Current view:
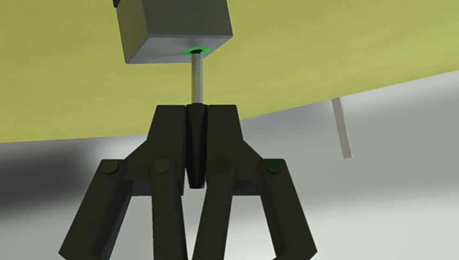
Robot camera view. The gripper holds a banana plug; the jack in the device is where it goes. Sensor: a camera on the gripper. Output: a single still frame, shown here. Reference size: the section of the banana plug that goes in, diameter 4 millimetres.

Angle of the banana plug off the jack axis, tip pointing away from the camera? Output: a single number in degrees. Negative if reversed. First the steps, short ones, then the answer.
If it were straight, the banana plug would be seen about 73° from end-on
It's seen about 74° from end-on
Its back end leans 74 - 73 = 1° further from the camera, so its tip points nearer to the camera
Answer: -1
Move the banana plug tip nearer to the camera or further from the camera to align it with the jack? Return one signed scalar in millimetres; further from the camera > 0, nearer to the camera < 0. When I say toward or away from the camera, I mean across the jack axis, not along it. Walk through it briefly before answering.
Tip at x=197, y=53, jack at x=196, y=51
Gap along the axis ≈ 0.4 mm
Pushed straight in, it lands at x=197, y=52
Its miss has a component of 1.1 px further from the camera
Scale that way ≈ 0.87 px/mm
Offset = 1.1 / 0.87 = 1.3 mm
Answer: -1.3
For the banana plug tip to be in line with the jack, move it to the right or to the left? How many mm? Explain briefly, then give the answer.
Tip at x=197, y=53, jack at x=196, y=51
Gap along the axis ≈ 0.4 mm
Pushed straight in, it lands at x=197, y=52
Its miss has a component of 0.6 px to the right
Scale that way ≈ 2.91 px/mm
Offset = 0.6 / 2.91 = 0.2 mm
Answer: left, 0.2 mm
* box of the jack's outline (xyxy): [189, 49, 202, 53]
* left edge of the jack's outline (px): x=189, y=52
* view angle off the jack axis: 73°
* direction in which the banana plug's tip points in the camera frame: [0.00, -1.00, 0.06]
